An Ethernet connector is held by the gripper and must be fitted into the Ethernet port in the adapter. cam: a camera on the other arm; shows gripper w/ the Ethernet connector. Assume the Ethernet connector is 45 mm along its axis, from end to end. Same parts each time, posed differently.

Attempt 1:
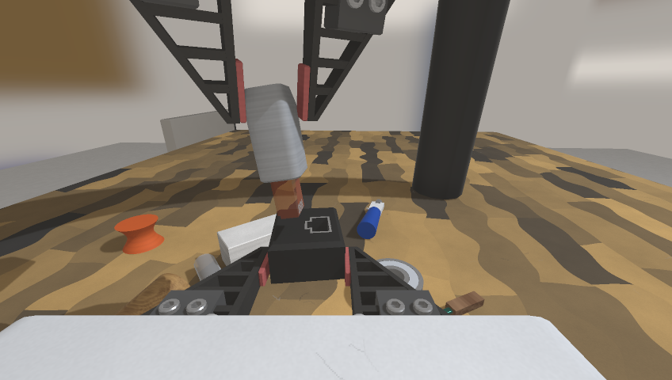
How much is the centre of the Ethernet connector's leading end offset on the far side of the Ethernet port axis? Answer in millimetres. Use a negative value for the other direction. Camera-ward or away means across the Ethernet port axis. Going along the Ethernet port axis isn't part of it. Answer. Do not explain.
-6.3
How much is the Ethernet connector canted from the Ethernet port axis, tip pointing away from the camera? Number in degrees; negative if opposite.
-5.7
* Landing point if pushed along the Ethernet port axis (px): (294, 233)
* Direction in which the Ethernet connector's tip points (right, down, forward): [0.14, 0.95, 0.29]

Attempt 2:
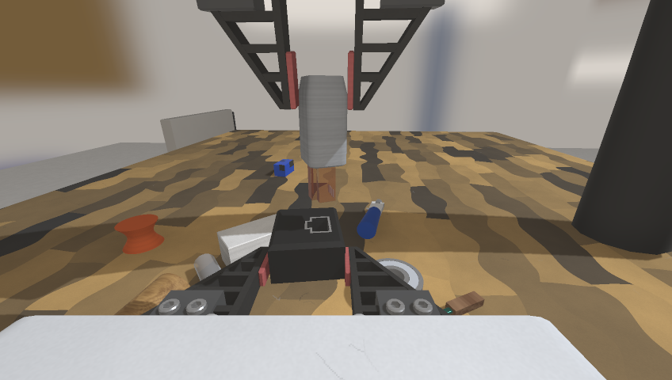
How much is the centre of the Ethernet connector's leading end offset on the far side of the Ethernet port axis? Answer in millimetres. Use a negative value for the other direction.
0.5
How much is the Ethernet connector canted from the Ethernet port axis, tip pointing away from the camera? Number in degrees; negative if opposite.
0.0
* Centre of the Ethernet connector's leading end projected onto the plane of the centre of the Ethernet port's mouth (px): (323, 223)
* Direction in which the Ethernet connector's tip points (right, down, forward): [0.00, 0.93, 0.37]

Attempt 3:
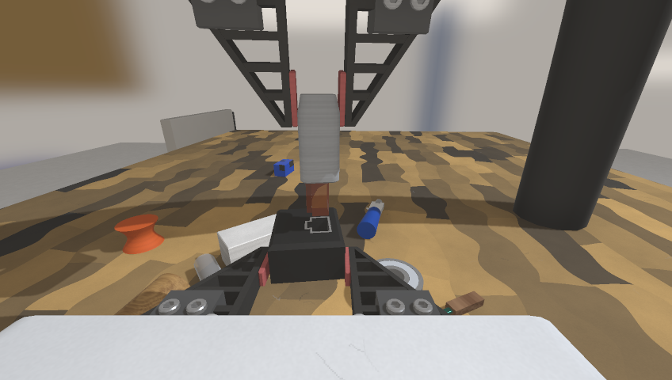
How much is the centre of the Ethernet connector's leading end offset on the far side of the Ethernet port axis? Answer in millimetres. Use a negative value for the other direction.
0.0
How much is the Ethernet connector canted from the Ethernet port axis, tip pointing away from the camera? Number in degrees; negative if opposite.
0.0
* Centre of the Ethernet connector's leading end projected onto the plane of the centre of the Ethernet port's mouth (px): (320, 224)
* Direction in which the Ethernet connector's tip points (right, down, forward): [0.00, 0.93, 0.37]
